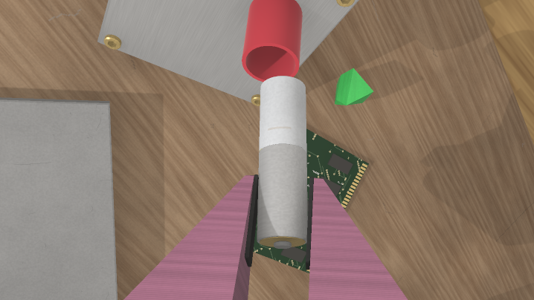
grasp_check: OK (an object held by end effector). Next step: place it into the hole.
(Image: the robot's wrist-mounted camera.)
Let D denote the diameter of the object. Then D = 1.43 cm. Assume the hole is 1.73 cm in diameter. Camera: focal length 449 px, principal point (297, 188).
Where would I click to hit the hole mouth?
(270, 64)
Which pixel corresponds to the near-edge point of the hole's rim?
(271, 46)
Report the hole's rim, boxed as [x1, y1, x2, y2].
[245, 45, 295, 81]
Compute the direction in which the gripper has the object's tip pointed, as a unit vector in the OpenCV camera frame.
[-0.01, -0.94, 0.34]
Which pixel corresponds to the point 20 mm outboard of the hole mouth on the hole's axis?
(265, 111)
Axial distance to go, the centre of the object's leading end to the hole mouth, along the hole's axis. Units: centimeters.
1.54 cm
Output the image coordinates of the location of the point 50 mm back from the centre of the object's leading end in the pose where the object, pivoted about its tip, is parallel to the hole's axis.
(270, 235)
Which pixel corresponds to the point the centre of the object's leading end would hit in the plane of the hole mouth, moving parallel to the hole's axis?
(286, 51)
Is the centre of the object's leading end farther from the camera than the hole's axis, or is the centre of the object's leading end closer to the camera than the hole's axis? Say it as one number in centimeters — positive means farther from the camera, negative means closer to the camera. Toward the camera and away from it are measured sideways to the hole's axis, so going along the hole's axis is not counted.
-0.70
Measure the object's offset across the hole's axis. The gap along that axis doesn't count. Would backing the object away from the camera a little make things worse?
No
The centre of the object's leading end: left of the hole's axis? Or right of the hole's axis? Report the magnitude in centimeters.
right, 0.49 cm
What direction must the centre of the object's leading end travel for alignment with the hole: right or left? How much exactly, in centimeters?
left, 0.49 cm
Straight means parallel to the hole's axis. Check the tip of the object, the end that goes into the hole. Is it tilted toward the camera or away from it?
Toward the camera
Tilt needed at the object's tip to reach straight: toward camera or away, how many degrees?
Away, 7.3°
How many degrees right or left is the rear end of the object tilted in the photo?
4.1° right.
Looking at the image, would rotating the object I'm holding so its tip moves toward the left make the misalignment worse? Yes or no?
Yes
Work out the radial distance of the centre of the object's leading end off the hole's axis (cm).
0.85 cm
